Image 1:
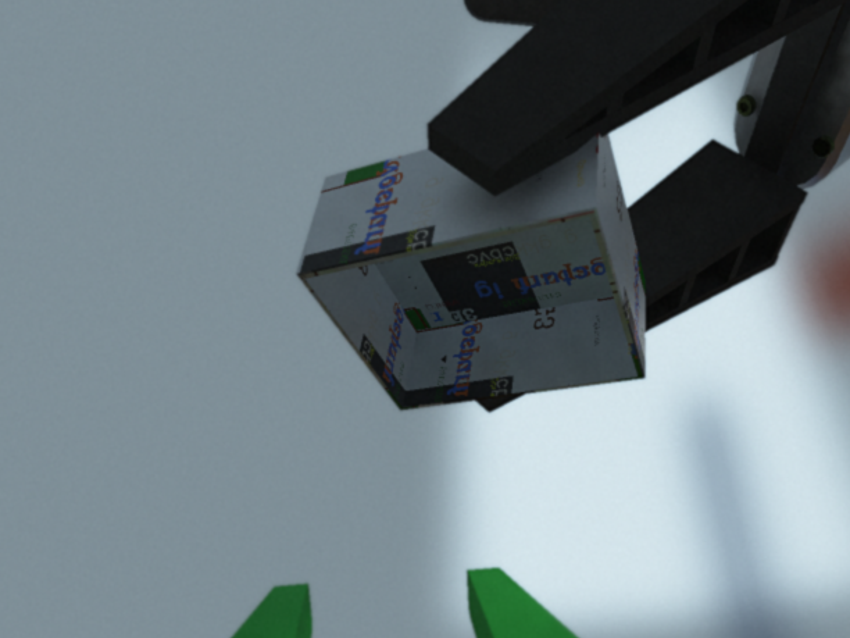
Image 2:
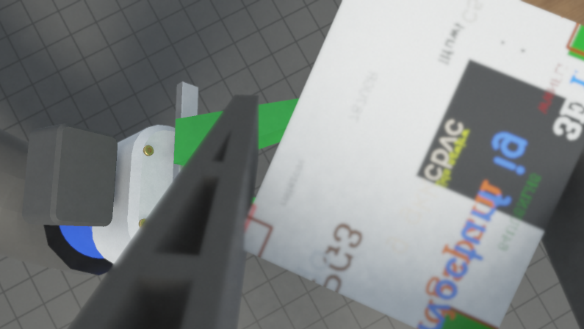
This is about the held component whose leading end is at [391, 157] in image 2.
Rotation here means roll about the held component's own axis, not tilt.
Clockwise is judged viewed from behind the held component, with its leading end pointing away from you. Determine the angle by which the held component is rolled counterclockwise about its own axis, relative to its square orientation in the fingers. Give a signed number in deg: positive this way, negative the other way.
-20
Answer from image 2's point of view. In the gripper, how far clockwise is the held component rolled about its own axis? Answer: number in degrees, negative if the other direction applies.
20
